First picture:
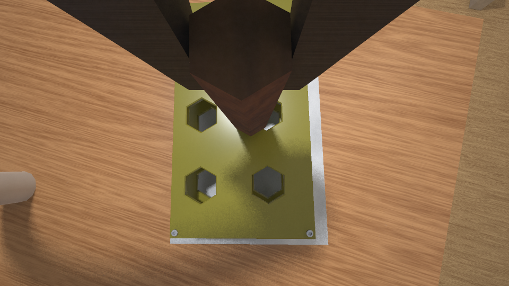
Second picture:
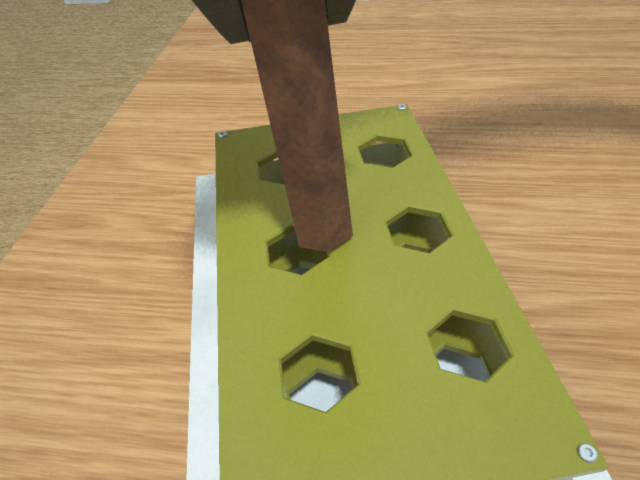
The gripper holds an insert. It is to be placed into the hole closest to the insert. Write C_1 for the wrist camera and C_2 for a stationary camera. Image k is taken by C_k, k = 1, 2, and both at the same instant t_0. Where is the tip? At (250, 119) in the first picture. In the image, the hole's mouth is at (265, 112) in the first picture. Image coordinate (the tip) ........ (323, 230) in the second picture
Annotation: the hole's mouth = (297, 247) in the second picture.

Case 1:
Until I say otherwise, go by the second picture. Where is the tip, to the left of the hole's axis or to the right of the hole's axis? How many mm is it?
Right, 15 mm
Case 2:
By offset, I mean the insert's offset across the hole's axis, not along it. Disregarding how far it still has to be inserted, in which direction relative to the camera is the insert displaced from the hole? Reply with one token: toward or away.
away
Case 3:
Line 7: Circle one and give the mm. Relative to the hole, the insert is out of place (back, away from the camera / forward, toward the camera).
Back, away from the camera, 8 mm
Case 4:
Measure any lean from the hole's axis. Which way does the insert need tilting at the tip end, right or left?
Left
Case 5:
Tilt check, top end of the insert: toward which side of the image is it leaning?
Left
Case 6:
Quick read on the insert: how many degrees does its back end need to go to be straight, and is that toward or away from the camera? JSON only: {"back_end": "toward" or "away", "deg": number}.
{"back_end": "toward", "deg": 4}
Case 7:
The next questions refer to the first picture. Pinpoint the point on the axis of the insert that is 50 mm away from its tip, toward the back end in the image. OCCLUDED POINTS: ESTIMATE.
(248, 108)
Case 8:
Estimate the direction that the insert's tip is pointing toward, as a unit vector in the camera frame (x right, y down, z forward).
[0.00, 0.04, 1.00]
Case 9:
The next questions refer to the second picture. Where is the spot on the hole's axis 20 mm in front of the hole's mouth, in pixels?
(292, 221)
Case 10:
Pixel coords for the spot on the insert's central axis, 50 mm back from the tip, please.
(309, 153)
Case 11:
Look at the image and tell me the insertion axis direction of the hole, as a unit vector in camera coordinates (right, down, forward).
[0.07, 0.68, 0.73]
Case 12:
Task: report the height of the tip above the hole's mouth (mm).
2 mm
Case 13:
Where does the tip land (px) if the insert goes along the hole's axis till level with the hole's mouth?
(323, 233)
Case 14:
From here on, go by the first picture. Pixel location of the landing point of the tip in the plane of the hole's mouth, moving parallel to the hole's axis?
(250, 120)
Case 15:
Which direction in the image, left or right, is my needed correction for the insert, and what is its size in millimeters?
Right, 16 mm
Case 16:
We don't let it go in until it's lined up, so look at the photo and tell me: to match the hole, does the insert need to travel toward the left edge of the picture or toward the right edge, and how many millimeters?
Toward the right edge, 16 mm
